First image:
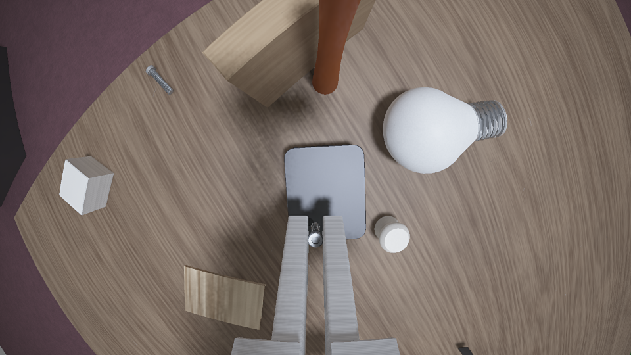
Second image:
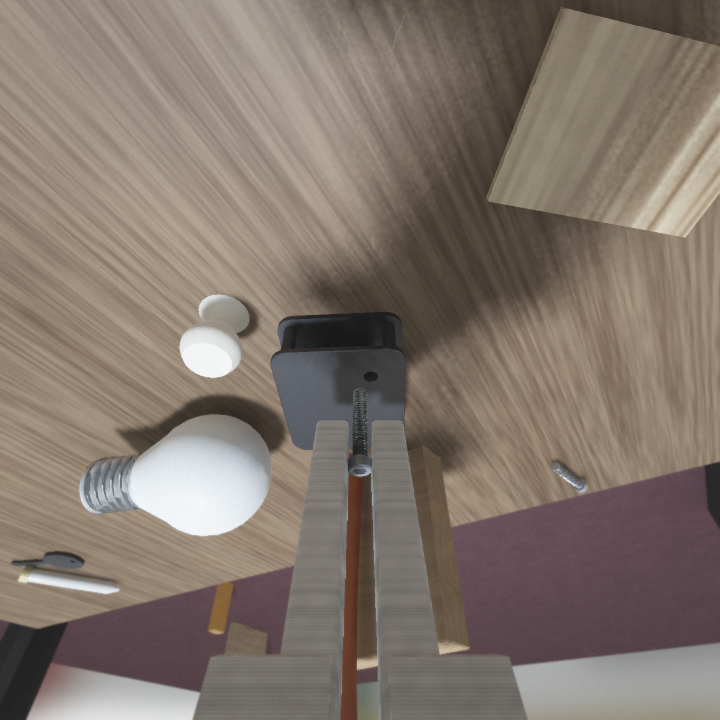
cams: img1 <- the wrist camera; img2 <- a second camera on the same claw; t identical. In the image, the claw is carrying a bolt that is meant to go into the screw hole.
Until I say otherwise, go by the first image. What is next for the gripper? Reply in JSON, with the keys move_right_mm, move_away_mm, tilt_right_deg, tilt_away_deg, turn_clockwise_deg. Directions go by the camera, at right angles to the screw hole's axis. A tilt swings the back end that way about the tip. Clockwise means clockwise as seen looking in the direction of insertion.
{"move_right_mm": -3.9, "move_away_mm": 0.2, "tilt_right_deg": 0, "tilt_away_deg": 4, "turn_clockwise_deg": 0}
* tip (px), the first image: (315, 225)
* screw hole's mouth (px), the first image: (309, 222)
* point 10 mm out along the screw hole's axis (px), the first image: (308, 227)
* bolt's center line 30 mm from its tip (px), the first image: (315, 240)
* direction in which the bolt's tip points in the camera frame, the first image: [0.00, -0.06, 1.00]
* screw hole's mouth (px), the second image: (370, 376)
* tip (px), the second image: (360, 392)
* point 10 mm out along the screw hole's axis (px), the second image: (371, 397)
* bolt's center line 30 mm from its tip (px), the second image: (360, 469)
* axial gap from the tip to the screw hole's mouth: 7.6 mm
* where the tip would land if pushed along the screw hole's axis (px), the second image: (360, 376)
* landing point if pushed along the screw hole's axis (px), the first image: (315, 222)
